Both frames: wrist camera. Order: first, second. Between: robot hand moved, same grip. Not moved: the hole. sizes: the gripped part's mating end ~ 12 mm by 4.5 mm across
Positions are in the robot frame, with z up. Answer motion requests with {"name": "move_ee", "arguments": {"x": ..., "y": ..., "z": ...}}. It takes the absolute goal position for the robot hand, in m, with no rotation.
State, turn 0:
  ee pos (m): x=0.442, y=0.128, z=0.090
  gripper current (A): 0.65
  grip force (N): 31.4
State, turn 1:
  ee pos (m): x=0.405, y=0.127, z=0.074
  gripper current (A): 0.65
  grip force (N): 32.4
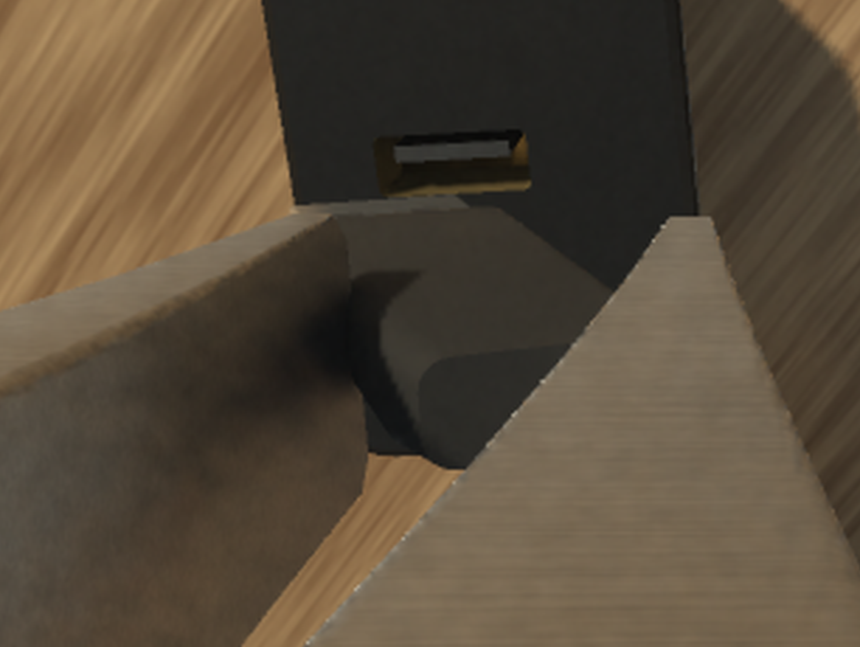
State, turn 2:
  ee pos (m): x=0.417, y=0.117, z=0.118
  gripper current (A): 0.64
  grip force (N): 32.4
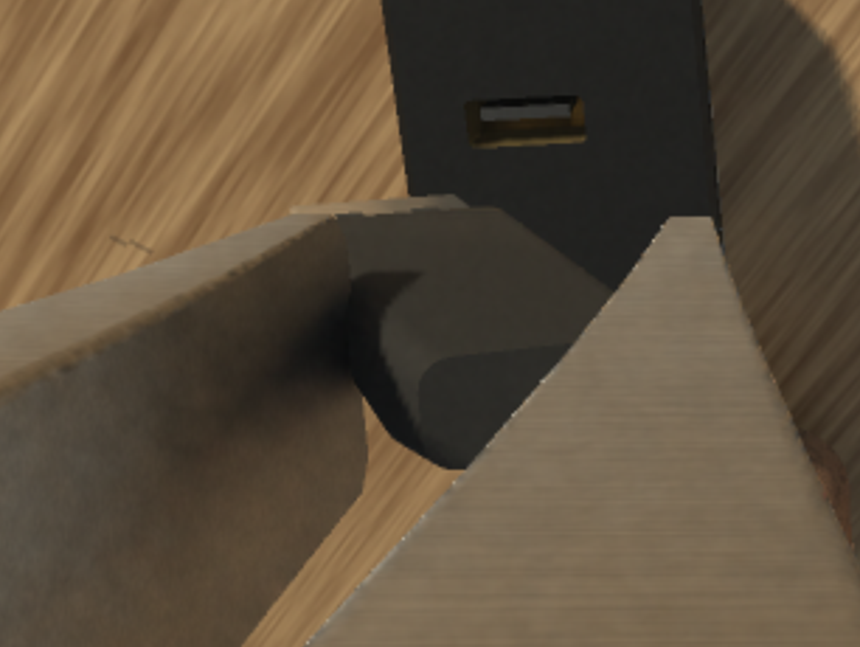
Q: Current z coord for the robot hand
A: 0.118
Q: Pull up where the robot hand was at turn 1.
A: x=0.405, y=0.127, z=0.074
